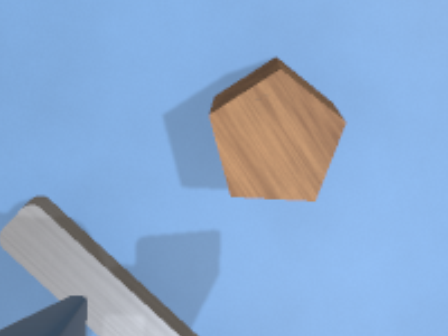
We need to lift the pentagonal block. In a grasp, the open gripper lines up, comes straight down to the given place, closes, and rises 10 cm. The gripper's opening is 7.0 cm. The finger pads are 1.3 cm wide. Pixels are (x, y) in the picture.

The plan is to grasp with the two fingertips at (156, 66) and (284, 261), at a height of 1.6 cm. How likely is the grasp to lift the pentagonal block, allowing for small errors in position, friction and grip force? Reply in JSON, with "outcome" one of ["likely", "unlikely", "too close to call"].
{"outcome": "too close to call"}
